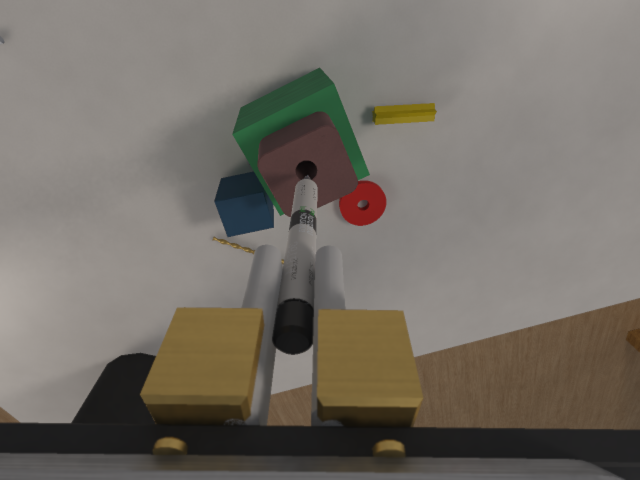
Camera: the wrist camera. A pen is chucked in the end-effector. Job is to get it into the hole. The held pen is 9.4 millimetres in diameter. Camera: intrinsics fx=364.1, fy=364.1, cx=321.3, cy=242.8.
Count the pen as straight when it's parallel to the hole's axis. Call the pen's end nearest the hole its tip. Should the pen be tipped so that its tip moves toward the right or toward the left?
Its tip should move toward the left.
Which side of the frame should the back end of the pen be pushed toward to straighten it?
Right
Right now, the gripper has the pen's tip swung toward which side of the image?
Right
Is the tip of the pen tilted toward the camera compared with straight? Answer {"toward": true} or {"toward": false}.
{"toward": false}
